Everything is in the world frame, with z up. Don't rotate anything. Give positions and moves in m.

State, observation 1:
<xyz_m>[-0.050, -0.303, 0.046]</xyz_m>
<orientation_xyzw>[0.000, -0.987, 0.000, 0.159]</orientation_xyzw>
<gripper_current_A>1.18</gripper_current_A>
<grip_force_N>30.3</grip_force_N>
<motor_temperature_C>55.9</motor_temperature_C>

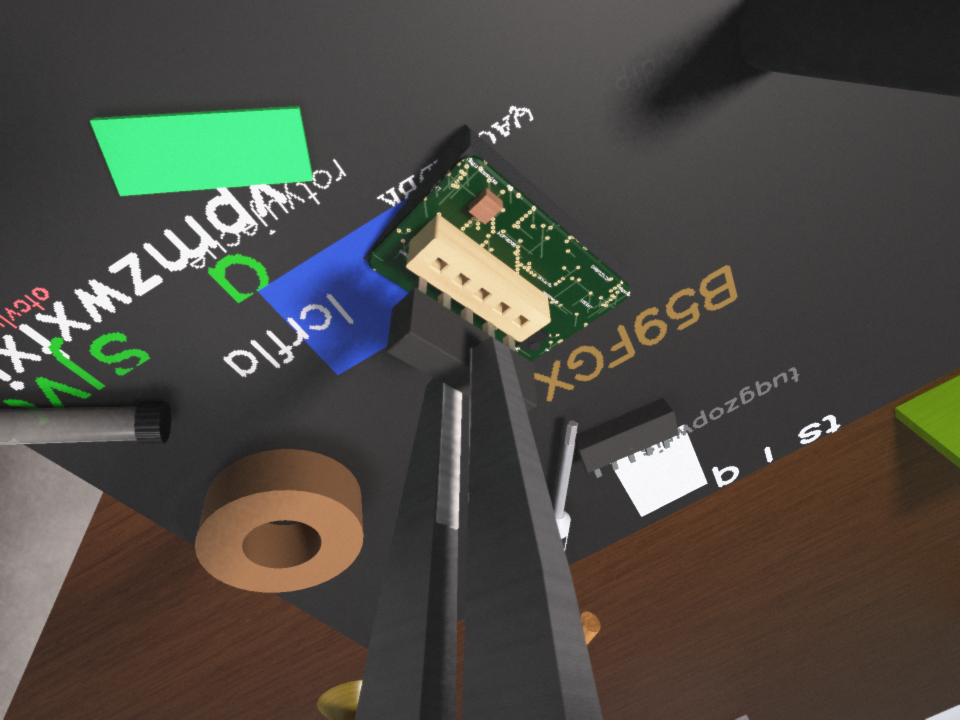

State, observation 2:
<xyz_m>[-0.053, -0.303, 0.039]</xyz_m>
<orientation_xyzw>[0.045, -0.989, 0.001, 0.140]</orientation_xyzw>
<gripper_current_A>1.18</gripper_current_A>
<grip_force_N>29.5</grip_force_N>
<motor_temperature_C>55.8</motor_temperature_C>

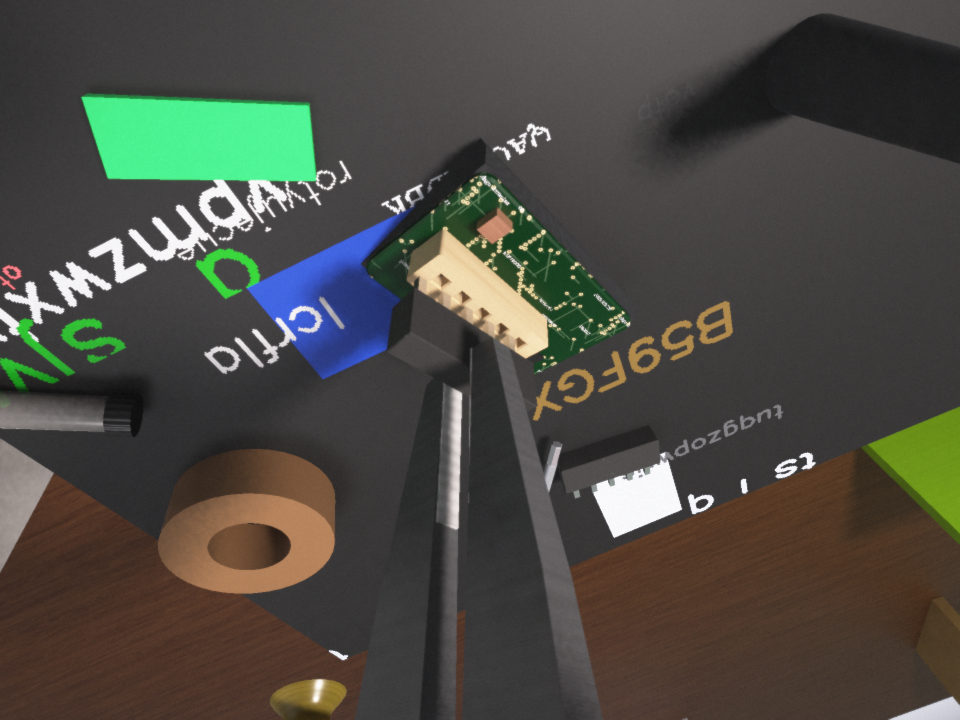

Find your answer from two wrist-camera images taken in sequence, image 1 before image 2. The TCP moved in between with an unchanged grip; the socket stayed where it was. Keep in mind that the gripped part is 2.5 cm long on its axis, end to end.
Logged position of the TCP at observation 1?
[-0.050, -0.303, 0.046]
